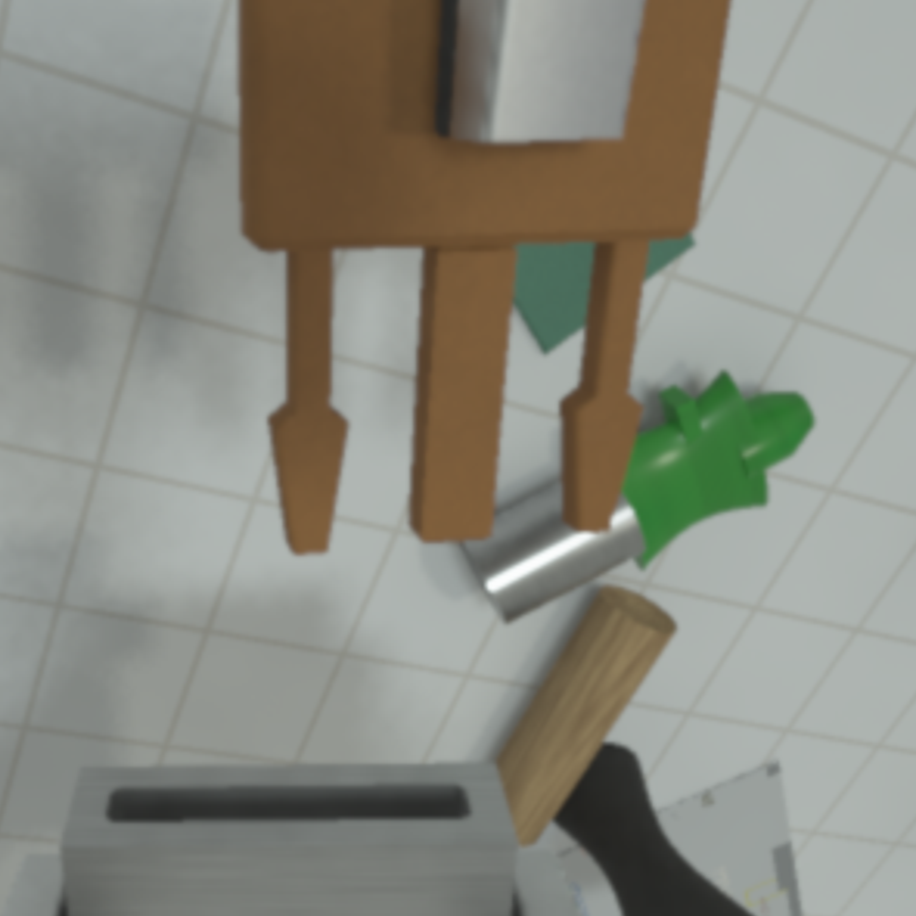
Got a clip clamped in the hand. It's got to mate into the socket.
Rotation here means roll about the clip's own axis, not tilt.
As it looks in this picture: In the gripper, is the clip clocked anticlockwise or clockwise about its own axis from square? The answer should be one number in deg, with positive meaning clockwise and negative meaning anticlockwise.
+11

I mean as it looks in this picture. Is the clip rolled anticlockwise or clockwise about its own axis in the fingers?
Clockwise

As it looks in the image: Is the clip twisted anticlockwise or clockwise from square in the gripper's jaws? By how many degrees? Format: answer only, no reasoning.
Clockwise, 11°

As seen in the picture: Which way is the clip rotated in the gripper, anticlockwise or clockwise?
Clockwise
